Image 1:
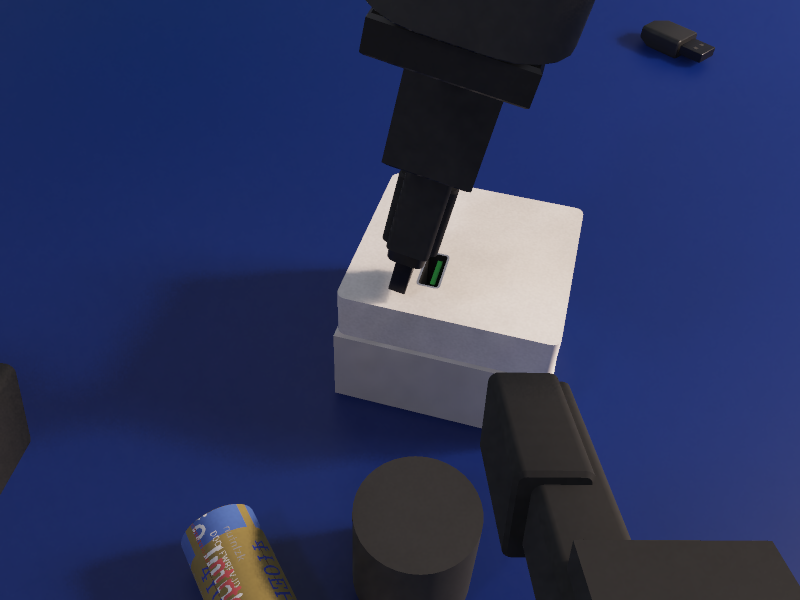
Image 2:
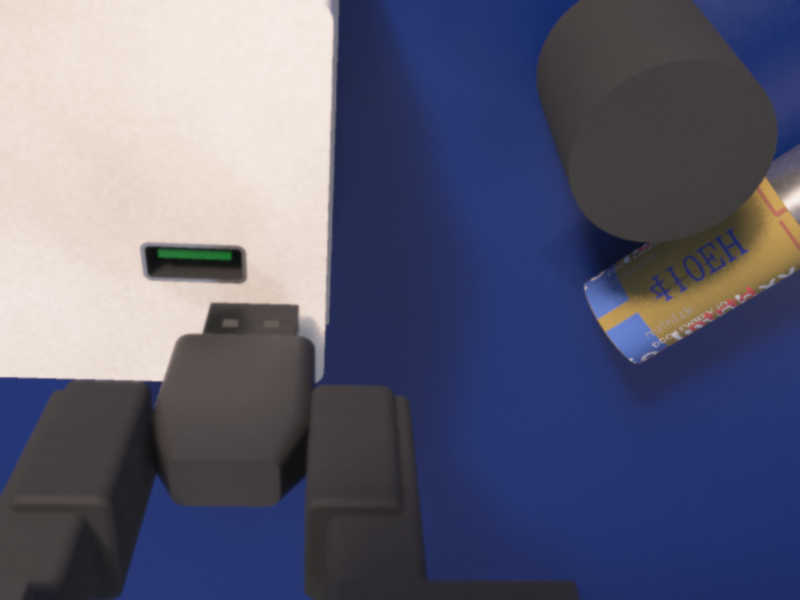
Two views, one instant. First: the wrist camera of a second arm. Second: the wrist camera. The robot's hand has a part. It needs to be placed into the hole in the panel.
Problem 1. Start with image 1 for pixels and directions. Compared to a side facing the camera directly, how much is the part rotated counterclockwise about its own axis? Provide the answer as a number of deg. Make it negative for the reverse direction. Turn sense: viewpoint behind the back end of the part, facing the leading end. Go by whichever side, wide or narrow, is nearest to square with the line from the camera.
-3
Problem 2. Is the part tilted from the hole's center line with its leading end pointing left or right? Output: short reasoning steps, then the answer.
Leading end at (401, 276)
10 mm back along its center line: (410, 249)
If it were straight, that would be at (403, 248)
The difference has a component of 6.6 px right
At about 3.97 px/mm, that's 6.6 / 3.97 = 1.7 mm
Its back end leans asin(1.7 / 10) = 10° that way, so its leading end points left
Final answer: Left
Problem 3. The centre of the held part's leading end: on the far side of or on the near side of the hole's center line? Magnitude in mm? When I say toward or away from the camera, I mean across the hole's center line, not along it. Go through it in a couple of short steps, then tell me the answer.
Image 1: leading end at (401, 276), hole at (433, 269)
Image 2: leading end at (255, 316), hole at (194, 263)
Let g be the gap along the axis, d the offset away from image 1's camera, and s the offset to the right in image 1
s ≈ -8.2 mm
In image 1 it looks -2.6 mm out along the axis: 0.73 g + 0.68 d + 0.02 s = -2.6
In image 2 it looks 9.5 mm across the axis (right is positive): -0.9 d - 0.43 s = 9.5
Solving: g = 2.8 mm, d = -6.6 mm
Final answer: Near side, 6.6 mm
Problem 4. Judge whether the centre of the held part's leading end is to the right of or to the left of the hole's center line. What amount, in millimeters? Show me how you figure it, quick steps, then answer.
Leading end at (401, 276), hole at (433, 269)
Gap along the axis ≈ 2.8 mm
Pushed straight in, it lands at (401, 284)
Its miss has a component of 30.7 px left
Scale that way ≈ 3.76 px/mm
Offset = 30.7 / 3.76 = 8.2 mm
Final answer: Left, 8.2 mm
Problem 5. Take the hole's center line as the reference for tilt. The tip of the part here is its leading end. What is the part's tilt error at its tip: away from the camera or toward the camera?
The tip is off by 2° away from the camera.
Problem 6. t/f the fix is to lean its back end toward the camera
false
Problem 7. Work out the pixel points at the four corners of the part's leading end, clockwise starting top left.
(399, 259), (415, 264), (404, 295), (387, 289)
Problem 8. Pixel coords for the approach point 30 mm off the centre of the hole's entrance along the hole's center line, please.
(442, 179)
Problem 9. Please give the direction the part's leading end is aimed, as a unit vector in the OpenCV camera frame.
[-0.20, 0.66, 0.72]
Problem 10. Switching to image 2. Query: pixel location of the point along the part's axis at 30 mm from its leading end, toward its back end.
(229, 455)
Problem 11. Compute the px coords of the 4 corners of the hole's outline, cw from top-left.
(143, 245), (241, 248), (243, 280), (147, 277)
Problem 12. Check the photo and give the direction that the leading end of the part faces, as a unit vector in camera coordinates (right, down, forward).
[-0.05, -0.49, 0.87]
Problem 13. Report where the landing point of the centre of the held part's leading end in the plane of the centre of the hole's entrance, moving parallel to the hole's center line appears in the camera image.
(257, 304)
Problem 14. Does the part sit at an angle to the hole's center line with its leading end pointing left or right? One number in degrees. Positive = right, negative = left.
2
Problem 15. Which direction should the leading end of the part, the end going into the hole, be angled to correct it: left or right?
left
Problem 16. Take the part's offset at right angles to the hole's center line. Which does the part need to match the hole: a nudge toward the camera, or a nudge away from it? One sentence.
It needs a nudge toward the camera.
